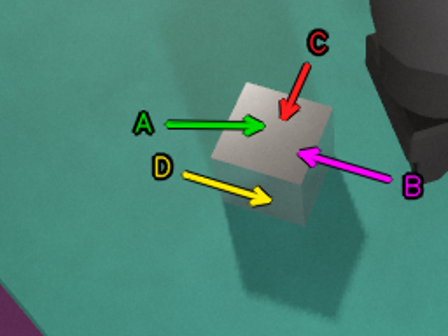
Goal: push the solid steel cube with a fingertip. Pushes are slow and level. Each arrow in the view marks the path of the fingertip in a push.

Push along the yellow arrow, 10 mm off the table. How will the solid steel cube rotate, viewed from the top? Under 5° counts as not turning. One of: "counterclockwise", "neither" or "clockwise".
counterclockwise

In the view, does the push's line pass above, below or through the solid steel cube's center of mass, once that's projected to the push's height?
Below it

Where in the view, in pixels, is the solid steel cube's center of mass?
(276, 155)

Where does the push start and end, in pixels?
From (185, 174) to (268, 200)
